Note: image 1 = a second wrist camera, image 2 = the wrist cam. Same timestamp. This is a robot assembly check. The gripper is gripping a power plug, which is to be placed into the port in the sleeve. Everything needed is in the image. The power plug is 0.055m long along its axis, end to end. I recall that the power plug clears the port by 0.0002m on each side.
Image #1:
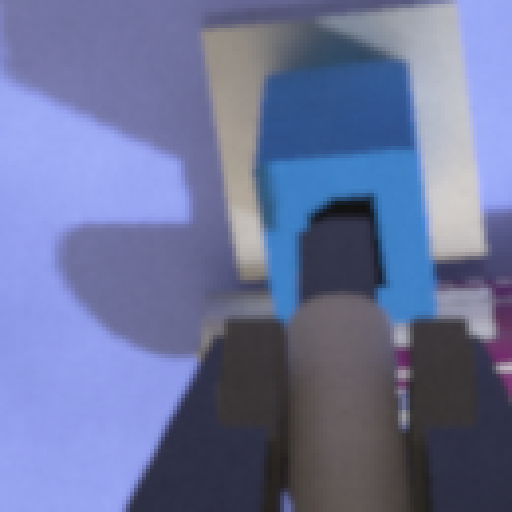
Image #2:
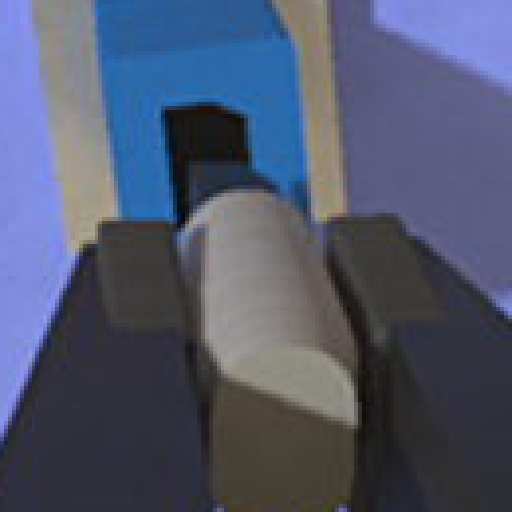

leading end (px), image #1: (333, 263)
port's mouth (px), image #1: (346, 244)
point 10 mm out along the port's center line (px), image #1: (346, 282)
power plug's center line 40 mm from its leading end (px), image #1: (347, 481)
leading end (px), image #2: (234, 230)
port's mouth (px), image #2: (210, 165)
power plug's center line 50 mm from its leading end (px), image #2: (276, 415)
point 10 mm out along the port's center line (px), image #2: (219, 198)
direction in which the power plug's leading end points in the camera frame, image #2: [0.05, -0.25, 0.97]
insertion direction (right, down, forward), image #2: [0.01, -0.35, 0.94]
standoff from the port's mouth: 11 mm
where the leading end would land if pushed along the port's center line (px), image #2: (223, 192)
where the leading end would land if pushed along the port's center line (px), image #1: (334, 223)
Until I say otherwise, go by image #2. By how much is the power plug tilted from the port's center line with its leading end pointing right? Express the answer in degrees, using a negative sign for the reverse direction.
1
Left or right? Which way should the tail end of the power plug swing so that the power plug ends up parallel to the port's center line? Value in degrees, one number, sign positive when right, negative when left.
1
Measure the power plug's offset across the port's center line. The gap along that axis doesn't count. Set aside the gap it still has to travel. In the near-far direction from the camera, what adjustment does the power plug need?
Move it nearer the camera.
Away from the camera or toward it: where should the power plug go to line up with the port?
Toward it
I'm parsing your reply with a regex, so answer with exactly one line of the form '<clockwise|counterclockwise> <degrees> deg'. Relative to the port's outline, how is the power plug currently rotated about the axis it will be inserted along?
clockwise 7 deg
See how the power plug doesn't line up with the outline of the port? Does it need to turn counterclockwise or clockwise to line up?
counterclockwise
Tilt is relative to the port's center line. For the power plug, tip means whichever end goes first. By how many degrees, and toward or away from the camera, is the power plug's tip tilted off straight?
7 degrees, away from the camera.
